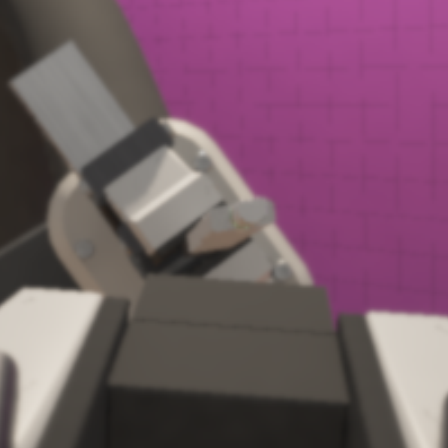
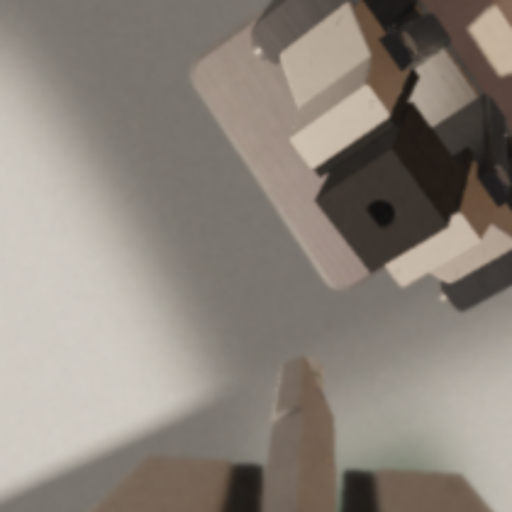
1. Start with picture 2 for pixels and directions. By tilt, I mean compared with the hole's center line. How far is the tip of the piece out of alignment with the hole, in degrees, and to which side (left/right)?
5 degrees, left

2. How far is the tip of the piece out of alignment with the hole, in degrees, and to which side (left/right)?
5 degrees, left

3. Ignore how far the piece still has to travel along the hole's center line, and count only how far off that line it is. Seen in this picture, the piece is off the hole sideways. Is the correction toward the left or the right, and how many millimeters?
Toward the right, 1.0 mm

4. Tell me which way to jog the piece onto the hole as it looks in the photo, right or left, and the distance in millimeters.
Right, 1.0 millimeters

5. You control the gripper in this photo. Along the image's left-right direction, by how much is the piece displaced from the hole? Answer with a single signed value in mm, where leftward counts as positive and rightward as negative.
+1.0 mm

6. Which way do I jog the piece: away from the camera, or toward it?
toward

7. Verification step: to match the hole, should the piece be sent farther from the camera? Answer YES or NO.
NO

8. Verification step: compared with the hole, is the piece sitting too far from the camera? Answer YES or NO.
YES

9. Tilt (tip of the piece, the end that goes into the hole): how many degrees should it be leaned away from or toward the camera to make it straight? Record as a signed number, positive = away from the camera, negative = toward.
-21°

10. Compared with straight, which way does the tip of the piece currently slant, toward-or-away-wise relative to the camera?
Away from the camera

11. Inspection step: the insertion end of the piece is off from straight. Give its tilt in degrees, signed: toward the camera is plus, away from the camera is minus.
-21°

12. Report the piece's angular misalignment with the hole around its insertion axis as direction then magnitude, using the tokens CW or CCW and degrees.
CW 12

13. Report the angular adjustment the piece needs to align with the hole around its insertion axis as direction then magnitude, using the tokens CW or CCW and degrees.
CCW 12

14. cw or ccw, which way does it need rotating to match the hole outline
ccw
